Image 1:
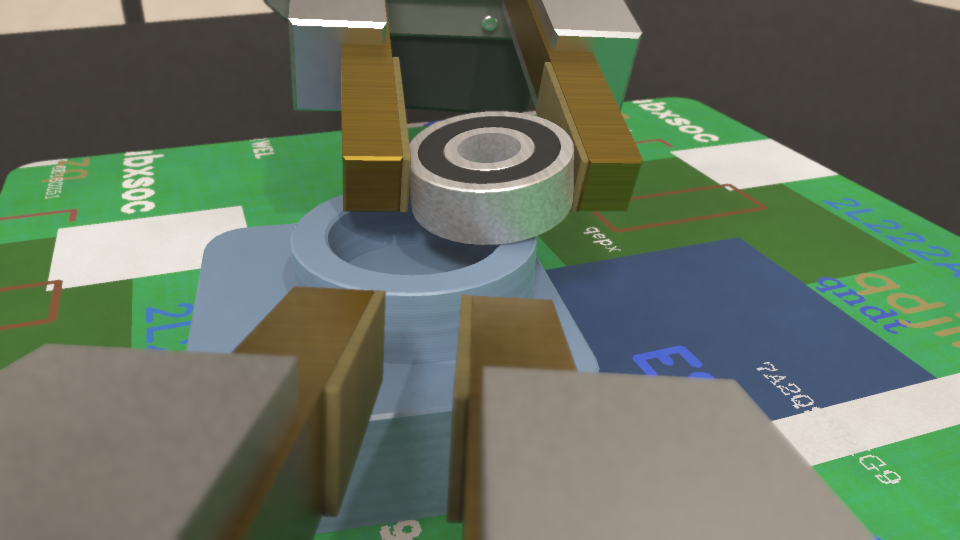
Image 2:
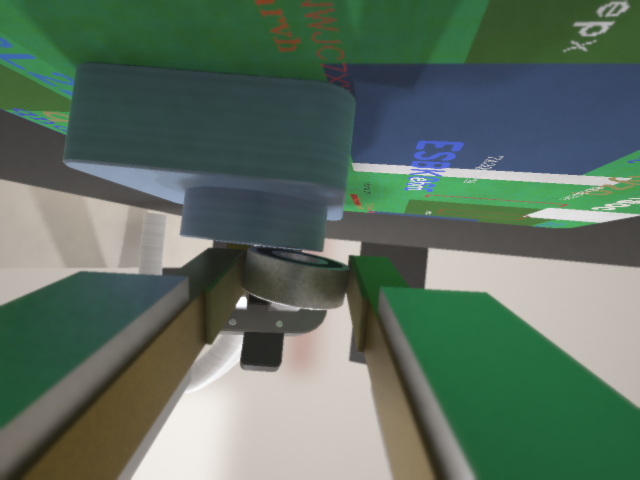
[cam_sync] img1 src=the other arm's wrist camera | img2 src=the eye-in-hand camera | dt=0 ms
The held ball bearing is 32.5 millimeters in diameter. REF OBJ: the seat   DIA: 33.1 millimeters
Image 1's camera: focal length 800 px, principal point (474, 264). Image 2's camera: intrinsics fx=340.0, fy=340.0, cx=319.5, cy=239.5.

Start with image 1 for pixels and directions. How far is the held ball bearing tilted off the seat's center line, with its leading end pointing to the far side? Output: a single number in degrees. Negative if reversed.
6.8
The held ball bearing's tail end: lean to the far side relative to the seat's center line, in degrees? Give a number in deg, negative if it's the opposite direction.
-6.8
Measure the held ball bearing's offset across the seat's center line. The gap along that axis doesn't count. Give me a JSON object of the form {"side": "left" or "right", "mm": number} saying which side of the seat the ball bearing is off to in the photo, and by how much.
{"side": "right", "mm": 15}
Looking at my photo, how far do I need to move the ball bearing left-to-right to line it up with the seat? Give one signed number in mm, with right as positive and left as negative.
-15 mm
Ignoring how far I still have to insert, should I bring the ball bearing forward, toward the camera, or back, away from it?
I should bring it forward.
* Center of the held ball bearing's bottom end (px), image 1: (491, 198)
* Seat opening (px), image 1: (414, 230)
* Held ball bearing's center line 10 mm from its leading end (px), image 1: (489, 154)
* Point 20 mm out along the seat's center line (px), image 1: (412, 131)
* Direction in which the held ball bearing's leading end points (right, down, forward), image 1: [0.06, 0.81, 0.59]
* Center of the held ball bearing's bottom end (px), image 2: (300, 257)
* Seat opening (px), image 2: (254, 244)
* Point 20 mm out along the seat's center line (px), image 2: (247, 304)
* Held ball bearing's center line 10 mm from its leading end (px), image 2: (293, 288)
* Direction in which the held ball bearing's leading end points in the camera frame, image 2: [0.20, -0.98, -0.06]
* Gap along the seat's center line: 2 mm
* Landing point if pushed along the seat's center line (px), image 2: (300, 249)
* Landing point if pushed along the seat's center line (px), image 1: (491, 209)
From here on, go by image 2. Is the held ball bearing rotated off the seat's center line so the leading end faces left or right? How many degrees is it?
Right, 4.6°
